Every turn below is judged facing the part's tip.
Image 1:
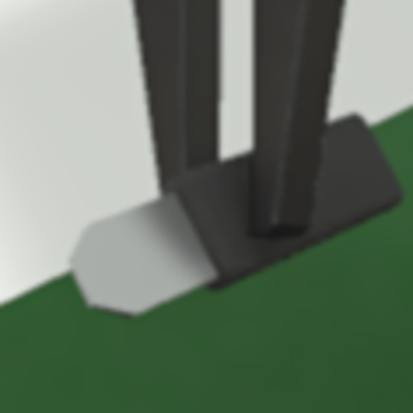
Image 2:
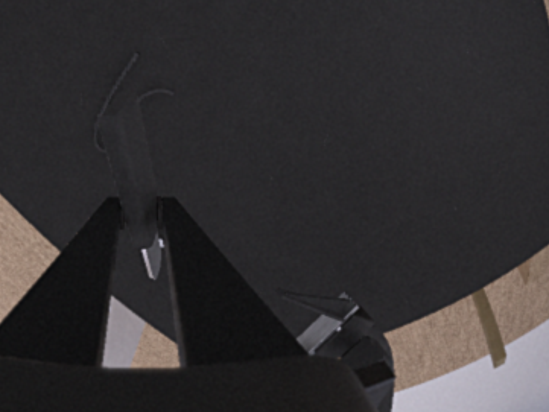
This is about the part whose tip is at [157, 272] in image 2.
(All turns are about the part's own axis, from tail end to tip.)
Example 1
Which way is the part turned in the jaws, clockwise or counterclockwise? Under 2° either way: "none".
Counterclockwise

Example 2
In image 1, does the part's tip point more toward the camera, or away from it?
Toward

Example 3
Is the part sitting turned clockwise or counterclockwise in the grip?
Counterclockwise
